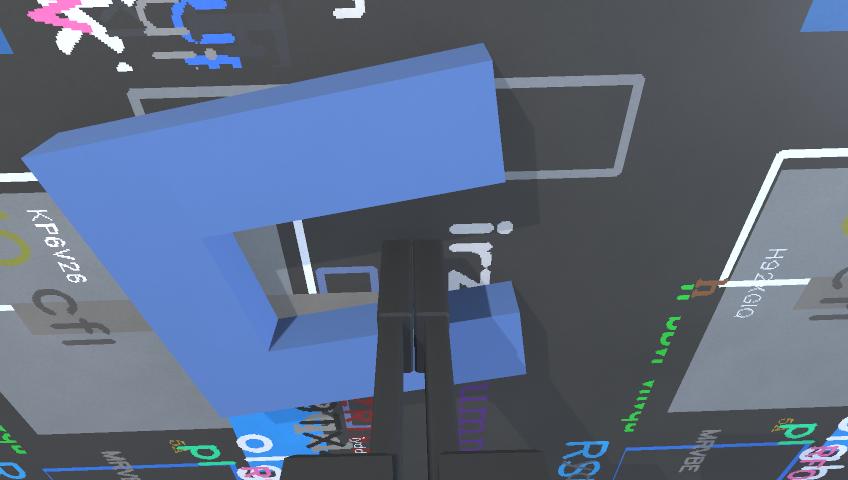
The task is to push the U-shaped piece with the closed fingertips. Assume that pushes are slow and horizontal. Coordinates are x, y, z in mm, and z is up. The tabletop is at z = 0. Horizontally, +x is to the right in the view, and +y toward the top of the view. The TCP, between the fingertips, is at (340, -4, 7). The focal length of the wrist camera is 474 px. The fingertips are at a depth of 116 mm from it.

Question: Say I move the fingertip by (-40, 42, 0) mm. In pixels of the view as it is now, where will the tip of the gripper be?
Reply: (198, 103)

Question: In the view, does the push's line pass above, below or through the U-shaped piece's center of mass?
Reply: Above it

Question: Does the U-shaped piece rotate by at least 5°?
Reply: Yes.
